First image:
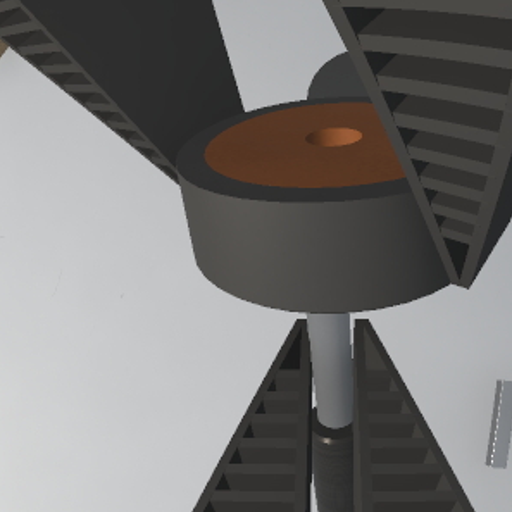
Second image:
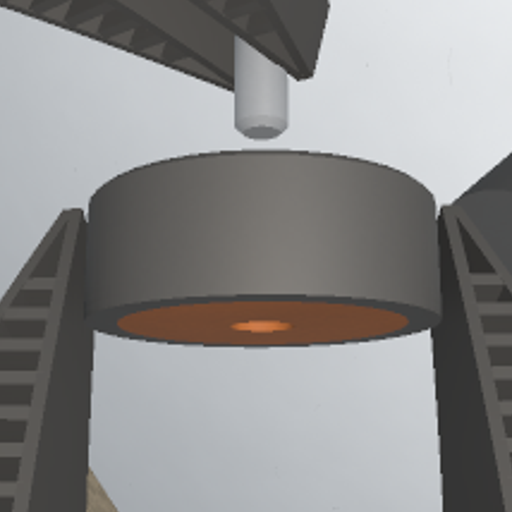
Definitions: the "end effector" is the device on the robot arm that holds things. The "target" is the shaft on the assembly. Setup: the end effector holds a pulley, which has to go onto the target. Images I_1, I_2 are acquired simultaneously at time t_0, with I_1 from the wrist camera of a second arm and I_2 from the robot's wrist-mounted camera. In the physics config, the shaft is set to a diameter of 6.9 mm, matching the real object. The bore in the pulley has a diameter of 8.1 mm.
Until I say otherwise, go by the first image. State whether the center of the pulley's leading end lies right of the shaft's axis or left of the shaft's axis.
Right

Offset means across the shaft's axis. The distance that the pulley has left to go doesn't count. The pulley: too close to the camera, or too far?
Too far
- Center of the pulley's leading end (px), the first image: (339, 232)
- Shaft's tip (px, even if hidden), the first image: (326, 292)
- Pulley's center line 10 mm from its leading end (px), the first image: (335, 172)
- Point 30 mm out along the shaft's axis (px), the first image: (310, 105)
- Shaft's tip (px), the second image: (261, 133)
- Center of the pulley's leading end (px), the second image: (262, 207)
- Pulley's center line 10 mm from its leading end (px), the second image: (262, 283)
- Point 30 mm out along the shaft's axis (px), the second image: (264, 369)
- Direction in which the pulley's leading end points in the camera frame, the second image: [0.00, -0.98, 0.19]
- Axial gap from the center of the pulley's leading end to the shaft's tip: 8.6 mm
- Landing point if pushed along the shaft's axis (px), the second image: (261, 145)
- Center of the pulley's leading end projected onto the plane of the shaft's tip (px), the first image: (342, 279)
